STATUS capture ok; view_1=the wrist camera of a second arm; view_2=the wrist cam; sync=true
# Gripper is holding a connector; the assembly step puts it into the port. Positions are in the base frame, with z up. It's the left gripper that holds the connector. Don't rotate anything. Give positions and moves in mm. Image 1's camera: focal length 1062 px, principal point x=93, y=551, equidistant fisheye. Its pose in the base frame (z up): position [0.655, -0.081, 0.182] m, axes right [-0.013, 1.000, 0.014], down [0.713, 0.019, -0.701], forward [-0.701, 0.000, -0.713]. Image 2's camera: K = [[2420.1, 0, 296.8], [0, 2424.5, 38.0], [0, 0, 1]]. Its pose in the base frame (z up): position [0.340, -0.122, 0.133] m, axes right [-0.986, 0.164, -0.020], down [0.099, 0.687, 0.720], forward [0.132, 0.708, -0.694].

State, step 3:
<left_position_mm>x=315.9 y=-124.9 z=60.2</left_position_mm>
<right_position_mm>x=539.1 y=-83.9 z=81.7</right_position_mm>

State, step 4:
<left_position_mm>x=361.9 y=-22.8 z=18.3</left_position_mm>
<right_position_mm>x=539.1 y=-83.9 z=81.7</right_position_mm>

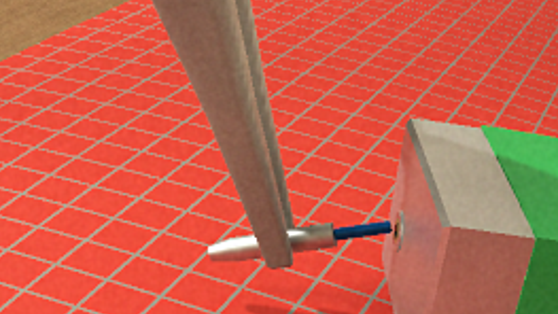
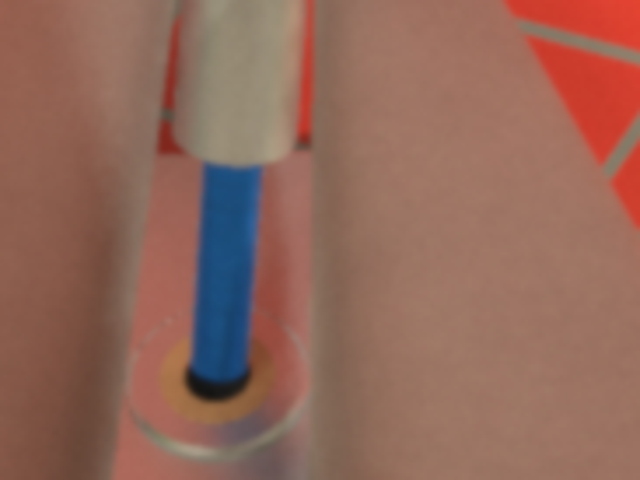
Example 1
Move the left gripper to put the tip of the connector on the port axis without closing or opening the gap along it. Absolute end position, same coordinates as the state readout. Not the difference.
x=362.2 y=-22.8 z=17.3
